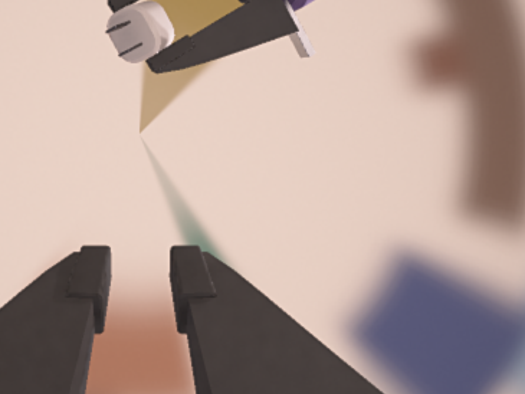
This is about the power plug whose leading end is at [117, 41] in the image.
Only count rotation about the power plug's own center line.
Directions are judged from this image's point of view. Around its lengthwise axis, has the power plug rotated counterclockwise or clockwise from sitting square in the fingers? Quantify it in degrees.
5.0° clockwise
